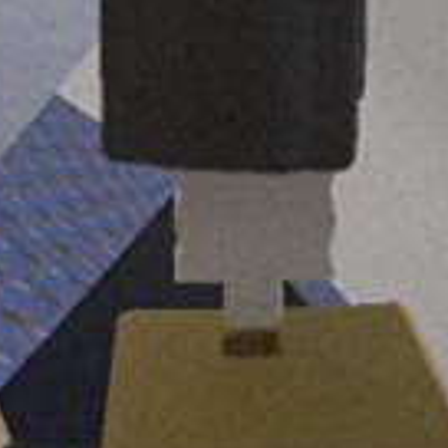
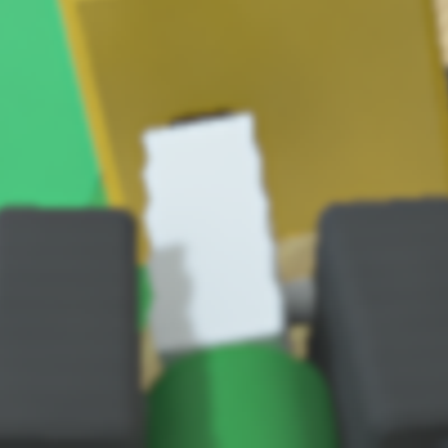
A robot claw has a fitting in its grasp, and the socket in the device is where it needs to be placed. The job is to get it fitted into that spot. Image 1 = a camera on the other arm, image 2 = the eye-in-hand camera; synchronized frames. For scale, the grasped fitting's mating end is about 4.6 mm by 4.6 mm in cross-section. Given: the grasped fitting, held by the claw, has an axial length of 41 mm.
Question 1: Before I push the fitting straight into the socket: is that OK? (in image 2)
Yes. It's lined up and straight, so slide it straight in.
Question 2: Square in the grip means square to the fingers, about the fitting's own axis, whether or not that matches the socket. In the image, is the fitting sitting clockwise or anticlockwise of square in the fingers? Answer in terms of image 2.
anticlockwise
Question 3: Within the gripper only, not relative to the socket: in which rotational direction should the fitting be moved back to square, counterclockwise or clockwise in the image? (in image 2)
Clockwise
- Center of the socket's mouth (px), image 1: [251, 343]
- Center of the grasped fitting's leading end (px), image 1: [252, 313]
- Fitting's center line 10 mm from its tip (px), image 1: [252, 203]
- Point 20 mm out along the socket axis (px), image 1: [253, 118]
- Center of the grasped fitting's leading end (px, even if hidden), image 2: [209, 161]
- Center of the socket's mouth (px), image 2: [207, 140]
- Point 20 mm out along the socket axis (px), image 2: [226, 309]
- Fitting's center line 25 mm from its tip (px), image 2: [232, 393]
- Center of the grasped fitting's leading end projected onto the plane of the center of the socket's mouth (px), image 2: [207, 141]
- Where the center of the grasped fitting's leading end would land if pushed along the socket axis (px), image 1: [251, 343]
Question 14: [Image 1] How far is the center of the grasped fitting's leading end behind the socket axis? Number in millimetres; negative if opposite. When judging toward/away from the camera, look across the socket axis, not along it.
0.0
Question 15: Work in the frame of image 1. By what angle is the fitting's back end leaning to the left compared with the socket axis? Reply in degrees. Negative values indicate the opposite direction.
0
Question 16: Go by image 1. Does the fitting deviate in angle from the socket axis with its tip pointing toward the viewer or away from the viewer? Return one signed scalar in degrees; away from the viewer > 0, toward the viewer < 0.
0
